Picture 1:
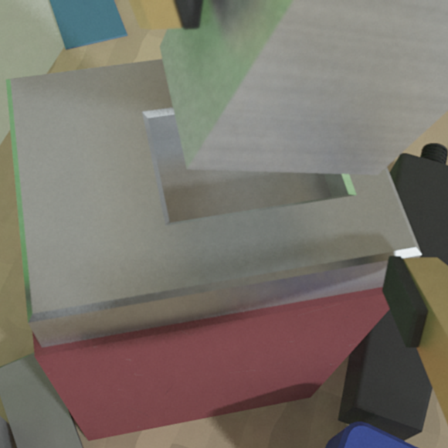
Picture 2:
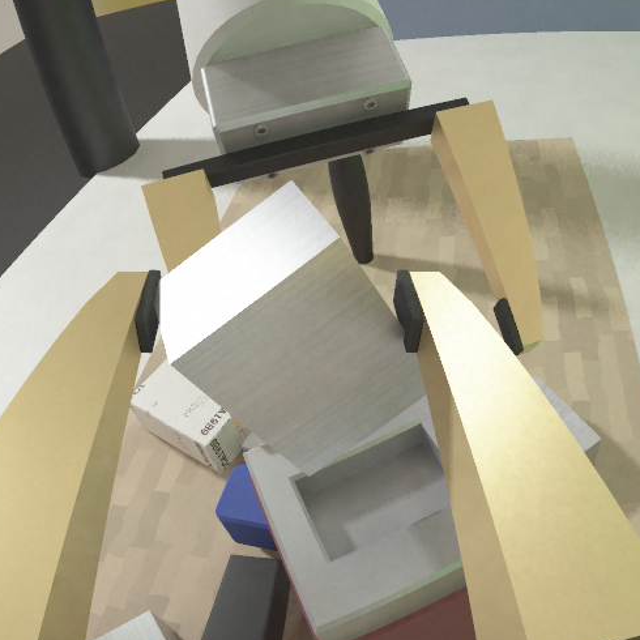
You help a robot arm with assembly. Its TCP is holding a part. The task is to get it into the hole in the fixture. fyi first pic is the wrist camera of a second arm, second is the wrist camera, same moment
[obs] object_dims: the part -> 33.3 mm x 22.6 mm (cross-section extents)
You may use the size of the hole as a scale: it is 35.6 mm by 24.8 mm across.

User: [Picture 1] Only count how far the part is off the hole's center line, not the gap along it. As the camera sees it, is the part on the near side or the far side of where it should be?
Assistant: the near side
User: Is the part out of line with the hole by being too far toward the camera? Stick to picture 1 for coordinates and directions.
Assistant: Yes
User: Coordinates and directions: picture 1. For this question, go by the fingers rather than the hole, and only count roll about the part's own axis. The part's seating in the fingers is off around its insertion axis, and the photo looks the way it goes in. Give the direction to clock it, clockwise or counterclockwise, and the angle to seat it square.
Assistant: clockwise, 21°
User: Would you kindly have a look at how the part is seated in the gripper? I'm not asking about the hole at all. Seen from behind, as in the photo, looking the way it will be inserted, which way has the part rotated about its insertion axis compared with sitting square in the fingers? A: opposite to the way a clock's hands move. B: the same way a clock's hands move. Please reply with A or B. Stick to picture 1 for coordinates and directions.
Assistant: A
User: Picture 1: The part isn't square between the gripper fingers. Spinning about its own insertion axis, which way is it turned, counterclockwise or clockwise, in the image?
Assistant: counterclockwise
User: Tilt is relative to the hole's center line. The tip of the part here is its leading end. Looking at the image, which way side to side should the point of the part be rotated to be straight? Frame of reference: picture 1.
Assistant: Right
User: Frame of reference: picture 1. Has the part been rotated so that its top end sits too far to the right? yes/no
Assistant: yes
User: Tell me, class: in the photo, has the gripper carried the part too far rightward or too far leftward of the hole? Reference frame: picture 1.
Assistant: It has carried it too far rightward.
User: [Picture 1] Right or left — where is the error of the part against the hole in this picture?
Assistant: Right
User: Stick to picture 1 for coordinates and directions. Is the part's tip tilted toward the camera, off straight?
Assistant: Yes.
